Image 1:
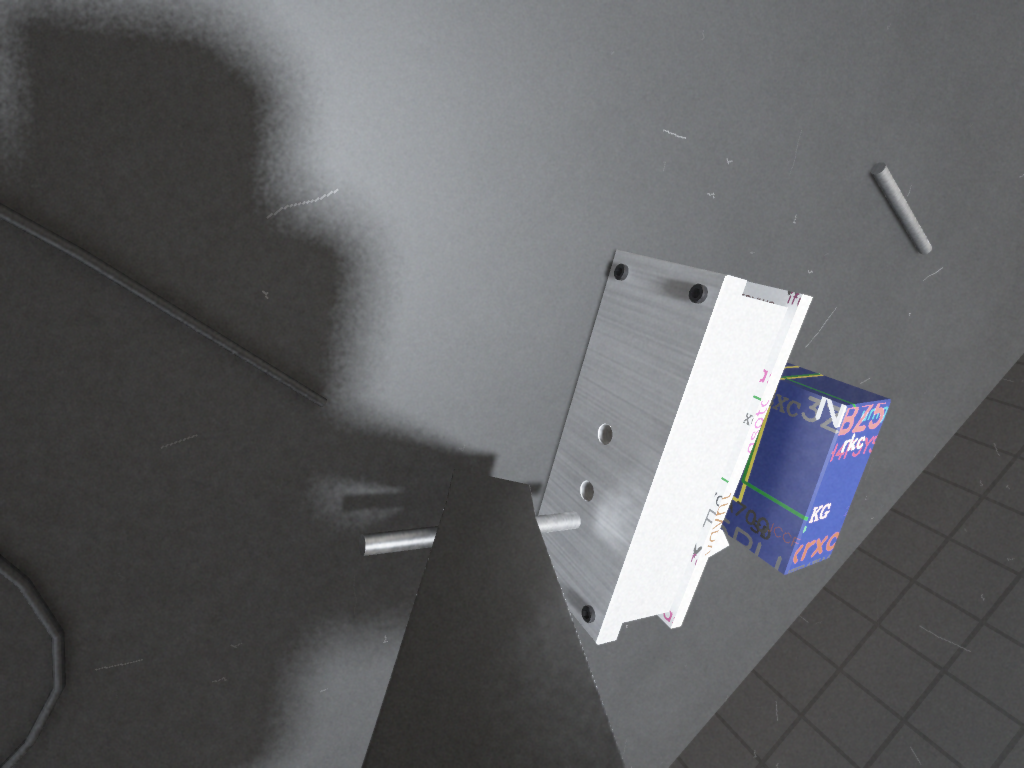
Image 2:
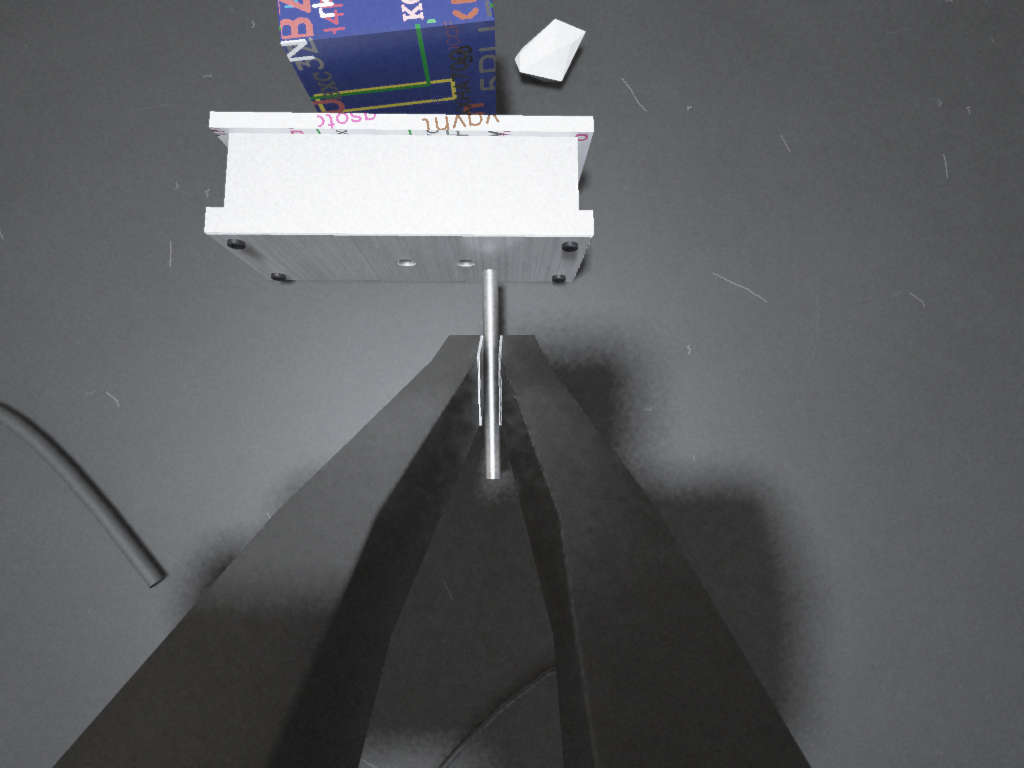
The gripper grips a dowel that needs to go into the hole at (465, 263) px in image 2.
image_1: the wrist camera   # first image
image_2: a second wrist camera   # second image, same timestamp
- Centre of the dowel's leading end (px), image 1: (575, 520)
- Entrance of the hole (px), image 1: (586, 491)
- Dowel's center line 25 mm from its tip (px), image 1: (498, 529)
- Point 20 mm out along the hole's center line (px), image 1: (528, 494)
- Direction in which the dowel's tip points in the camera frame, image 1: [0.84, 0.05, 0.54]
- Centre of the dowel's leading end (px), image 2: (490, 272)
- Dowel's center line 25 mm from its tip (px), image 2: (491, 356)
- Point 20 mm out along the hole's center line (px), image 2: (464, 329)
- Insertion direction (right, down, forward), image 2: [0.00, -0.99, 0.12]
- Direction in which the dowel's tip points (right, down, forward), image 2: [-0.02, -0.99, 0.13]
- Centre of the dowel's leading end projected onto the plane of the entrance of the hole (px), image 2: (490, 260)
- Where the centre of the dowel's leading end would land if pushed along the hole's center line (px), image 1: (585, 519)
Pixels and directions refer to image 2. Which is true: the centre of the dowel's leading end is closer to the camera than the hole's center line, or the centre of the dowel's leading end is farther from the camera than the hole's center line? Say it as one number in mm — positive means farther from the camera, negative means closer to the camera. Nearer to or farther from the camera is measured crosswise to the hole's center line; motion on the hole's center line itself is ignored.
-3.0
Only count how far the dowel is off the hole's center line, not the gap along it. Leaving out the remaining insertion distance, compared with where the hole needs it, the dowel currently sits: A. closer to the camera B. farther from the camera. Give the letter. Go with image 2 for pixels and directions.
A
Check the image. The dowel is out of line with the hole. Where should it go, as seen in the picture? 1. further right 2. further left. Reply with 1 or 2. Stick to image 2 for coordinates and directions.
2
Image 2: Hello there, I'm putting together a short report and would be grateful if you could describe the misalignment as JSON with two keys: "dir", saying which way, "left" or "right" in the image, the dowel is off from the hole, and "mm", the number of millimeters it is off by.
{"dir": "right", "mm": 7.3}
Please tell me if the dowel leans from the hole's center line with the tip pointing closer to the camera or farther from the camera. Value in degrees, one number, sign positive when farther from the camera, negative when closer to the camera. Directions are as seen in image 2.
1
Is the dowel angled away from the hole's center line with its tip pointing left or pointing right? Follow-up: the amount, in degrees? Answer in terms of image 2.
1° left
